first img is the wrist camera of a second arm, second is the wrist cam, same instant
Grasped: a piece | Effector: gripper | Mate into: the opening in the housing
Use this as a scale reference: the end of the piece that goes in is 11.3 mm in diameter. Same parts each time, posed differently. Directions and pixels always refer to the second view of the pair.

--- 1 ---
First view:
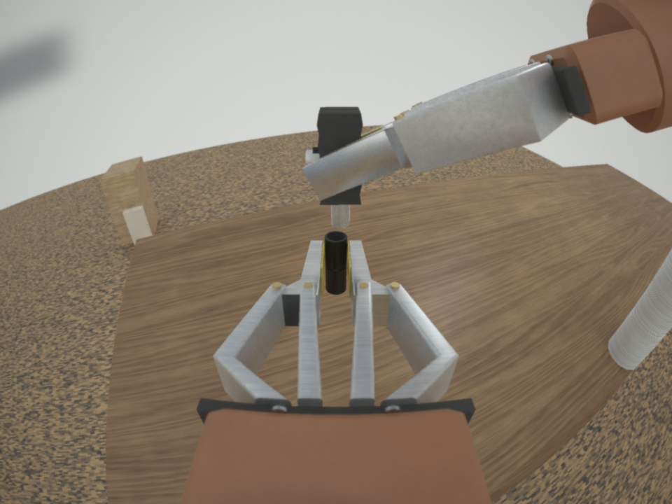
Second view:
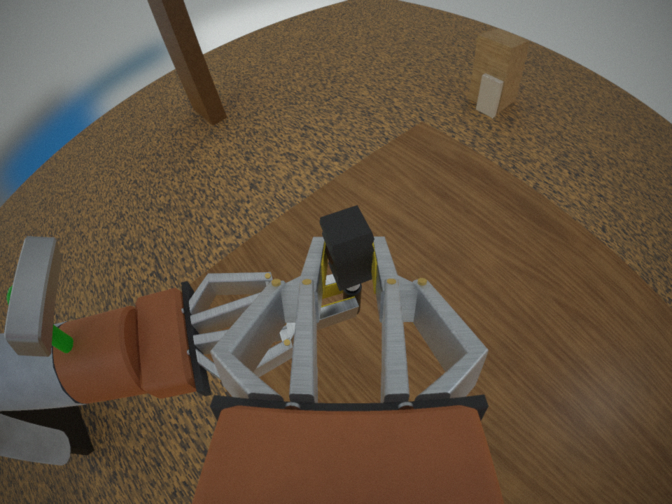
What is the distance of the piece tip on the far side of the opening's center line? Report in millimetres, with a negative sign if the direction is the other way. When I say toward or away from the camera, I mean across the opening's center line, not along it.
-3.1
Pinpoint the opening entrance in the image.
(352, 286)
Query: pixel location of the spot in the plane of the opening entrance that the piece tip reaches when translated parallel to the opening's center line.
(352, 289)
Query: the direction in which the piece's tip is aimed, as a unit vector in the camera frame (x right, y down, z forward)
[0.09, 0.55, 0.83]

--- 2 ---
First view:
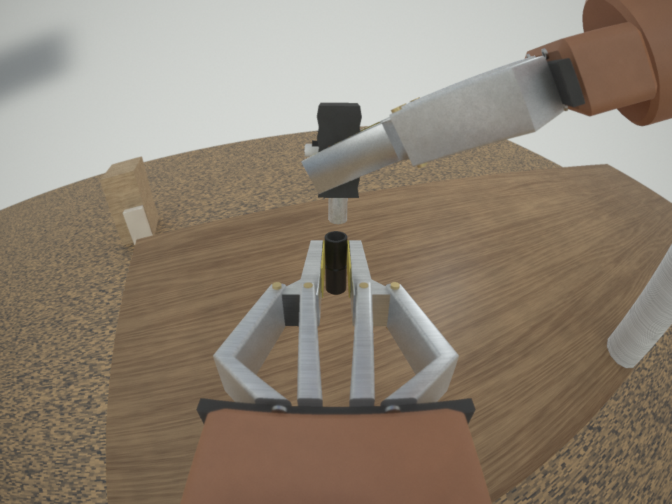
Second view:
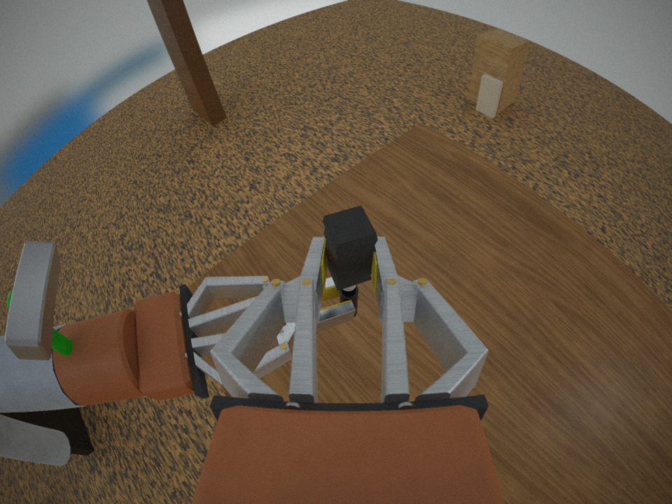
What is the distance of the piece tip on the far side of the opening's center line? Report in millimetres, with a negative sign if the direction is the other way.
-1.5
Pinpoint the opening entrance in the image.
(348, 289)
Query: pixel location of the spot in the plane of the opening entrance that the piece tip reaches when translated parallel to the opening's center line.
(348, 291)
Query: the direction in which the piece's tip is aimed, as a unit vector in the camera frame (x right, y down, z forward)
[0.02, 0.55, 0.83]
